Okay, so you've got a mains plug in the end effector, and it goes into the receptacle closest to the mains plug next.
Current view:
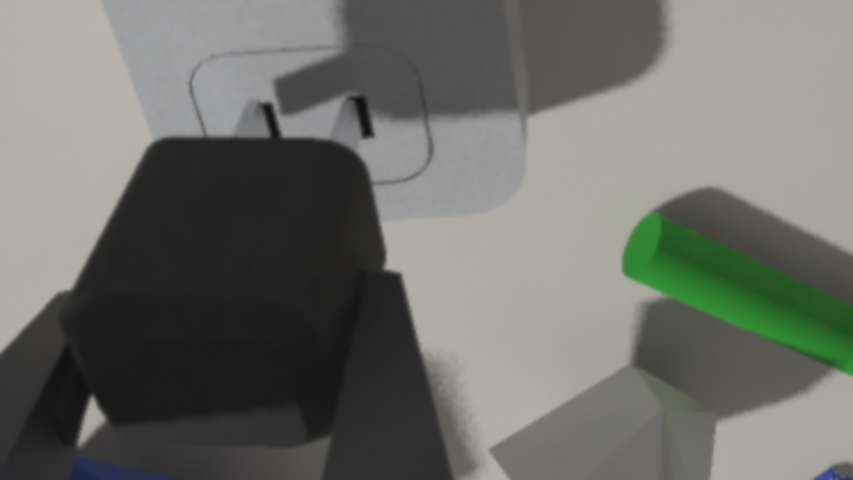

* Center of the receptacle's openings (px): (314, 120)
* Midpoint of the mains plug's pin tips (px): (306, 116)
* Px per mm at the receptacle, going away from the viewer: 5.6
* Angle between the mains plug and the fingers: 6°
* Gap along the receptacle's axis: 3 mm
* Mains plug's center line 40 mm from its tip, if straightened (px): (254, 339)
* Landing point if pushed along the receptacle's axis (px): (309, 102)

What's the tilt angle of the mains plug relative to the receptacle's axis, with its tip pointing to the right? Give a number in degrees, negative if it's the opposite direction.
6

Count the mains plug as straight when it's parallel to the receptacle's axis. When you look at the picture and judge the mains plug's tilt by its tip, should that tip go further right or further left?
The tip should go further left.

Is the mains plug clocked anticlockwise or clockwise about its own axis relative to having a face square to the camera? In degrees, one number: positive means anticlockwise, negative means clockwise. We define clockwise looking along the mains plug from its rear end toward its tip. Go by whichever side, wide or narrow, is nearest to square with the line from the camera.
27

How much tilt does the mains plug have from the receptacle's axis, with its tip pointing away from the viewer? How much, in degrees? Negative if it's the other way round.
-2

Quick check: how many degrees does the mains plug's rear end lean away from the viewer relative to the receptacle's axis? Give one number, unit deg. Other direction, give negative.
2

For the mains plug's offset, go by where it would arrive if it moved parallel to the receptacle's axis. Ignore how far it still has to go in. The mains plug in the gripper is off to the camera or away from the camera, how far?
To the camera, 3 mm.

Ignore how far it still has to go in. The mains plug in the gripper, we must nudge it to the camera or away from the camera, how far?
Away from the camera, 3 mm.
